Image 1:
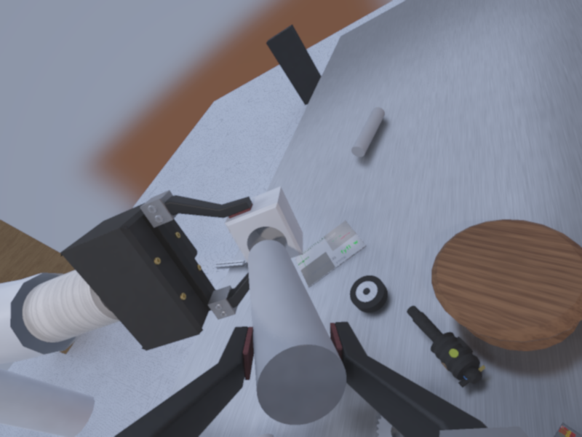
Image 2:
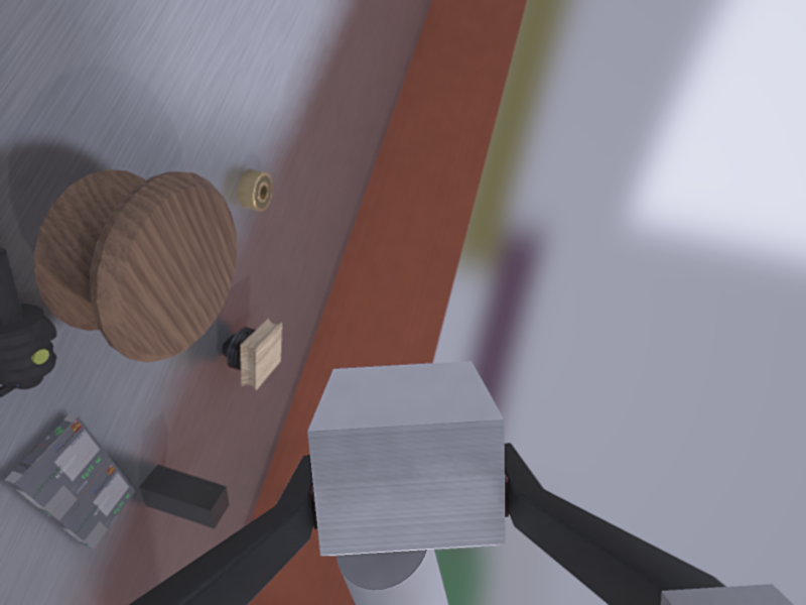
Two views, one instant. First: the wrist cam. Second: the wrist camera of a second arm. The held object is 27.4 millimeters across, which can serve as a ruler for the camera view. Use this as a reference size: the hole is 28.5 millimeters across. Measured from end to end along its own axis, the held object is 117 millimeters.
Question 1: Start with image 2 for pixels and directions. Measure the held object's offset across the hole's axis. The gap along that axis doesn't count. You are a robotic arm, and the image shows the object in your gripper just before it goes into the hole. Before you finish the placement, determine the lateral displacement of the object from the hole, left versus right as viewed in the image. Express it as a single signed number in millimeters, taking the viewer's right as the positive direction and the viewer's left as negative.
-4.9 mm
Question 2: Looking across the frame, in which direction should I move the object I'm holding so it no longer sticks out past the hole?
To the right.
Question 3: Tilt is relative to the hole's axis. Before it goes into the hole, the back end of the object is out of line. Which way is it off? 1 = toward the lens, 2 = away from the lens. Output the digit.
2
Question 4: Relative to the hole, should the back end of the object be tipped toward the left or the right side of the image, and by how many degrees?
Toward the left side, 9 degrees
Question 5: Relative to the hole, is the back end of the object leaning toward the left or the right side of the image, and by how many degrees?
Toward the right side, 9 degrees
